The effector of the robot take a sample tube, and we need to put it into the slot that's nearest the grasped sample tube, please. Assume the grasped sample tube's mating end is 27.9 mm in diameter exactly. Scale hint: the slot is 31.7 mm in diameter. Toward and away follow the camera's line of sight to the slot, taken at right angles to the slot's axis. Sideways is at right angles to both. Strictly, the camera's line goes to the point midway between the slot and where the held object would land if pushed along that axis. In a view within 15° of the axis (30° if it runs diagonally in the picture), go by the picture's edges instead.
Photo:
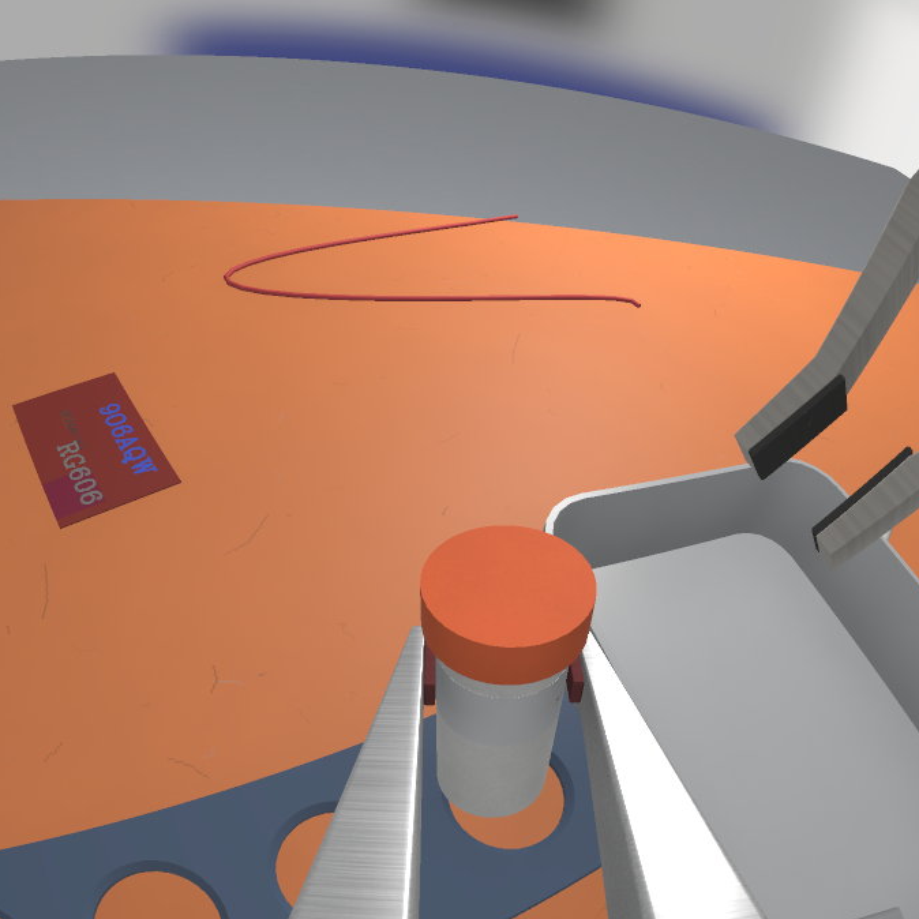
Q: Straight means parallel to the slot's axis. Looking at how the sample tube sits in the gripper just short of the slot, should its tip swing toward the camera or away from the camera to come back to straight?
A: Its tip should swing 3° away from the camera.
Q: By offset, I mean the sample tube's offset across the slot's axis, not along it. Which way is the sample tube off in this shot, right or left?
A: It's off to the left.
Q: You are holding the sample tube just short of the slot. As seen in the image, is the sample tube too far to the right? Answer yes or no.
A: No
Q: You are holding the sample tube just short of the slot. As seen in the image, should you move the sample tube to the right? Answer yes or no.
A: Yes
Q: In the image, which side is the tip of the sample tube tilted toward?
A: Right
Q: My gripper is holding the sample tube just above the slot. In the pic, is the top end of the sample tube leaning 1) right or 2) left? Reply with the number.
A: 2
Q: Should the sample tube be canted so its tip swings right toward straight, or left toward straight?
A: Left
